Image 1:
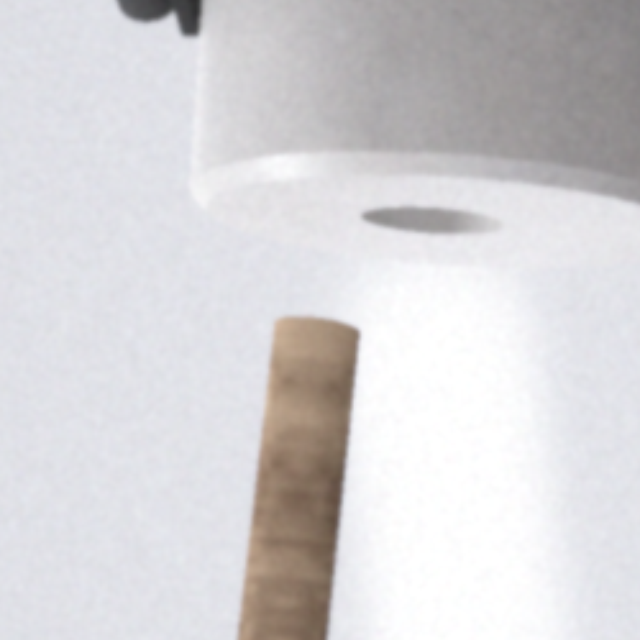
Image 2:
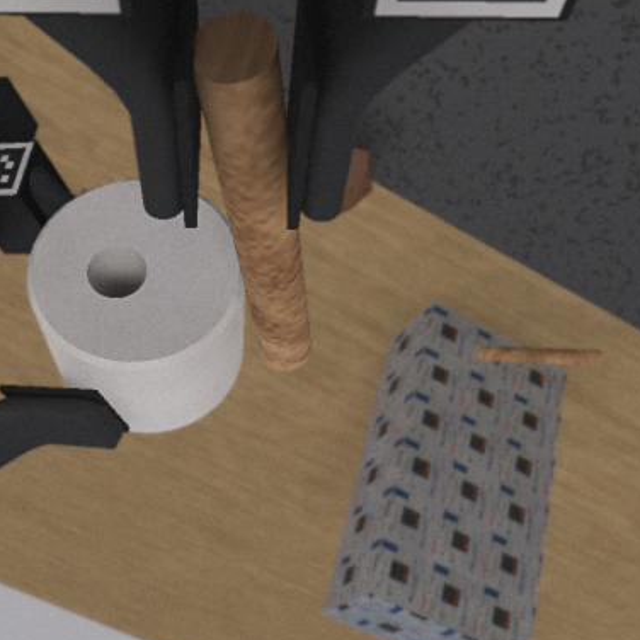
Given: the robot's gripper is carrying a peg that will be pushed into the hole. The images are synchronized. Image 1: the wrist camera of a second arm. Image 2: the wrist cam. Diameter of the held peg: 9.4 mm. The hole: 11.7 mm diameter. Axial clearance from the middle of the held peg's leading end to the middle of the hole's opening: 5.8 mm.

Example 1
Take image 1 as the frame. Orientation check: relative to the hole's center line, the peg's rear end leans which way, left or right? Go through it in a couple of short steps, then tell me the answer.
Leading end at (317, 327)
30 mm back along its center line: (286, 605)
If it were straight, that would be at (299, 605)
The difference has a component of 12.0 px left
At about 9.45 px/mm, that's 12.0 / 9.45 = 1.3 mm
Its rear end leans asin(1.3 / 30) = 2° that way, so its leading end points right
So: left

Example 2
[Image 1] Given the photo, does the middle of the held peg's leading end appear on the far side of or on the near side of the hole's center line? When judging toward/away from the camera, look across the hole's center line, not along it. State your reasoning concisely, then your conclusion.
Image 1: leading end at (317, 327), hole at (433, 221)
Image 2: leading end at (285, 347), hole at (116, 271)
Let g be the gap along the axis, d the offset away from image 1's camera, and s the offset to the right in image 1
s ≈ -10.0 mm
In image 1 it looks 12.0 mm out along the axis: 0.98 g + 0.18 d + 0.01 s = 12.0
In image 2 it looks 26.7 mm across the axis (right is positive): 0.87 d + 0.49 s = 26.7
Solving: g = 5.7 mm, d = 36.3 mm
So: far side

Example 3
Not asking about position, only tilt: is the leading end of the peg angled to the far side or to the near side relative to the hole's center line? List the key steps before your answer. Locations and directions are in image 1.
If it were straight, the peg would be seen about 85° from end-on
It's seen about 77° from end-on
Its rear end leans 85 - 77 = 8° to the near side, so its leading end points to the far side
So: far side

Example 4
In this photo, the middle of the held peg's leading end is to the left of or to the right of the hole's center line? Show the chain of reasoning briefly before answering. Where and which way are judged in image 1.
Leading end at (317, 327), hole at (433, 221)
Gap along the axis ≈ 5.8 mm
Pushed straight in, it lands at (321, 273)
Its miss has a component of 105.9 px left
Scale that way ≈ 10.63 px/mm
Offset = 105.9 / 10.63 = 10.0 mm
So: left

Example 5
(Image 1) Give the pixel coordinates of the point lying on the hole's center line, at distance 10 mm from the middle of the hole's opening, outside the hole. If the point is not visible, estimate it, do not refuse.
(425, 345)

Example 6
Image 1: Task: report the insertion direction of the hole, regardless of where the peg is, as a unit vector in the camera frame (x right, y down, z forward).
[0.06, -1.00, 0.00]

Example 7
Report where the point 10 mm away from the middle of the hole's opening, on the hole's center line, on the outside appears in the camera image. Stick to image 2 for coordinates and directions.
(110, 242)

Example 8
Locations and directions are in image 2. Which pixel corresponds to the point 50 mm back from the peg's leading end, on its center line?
(254, 169)

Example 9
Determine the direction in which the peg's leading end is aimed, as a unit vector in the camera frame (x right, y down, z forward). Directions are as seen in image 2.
[0.16, 0.30, 0.94]

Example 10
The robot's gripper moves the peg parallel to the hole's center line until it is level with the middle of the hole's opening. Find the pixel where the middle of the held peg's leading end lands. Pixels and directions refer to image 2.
(283, 361)
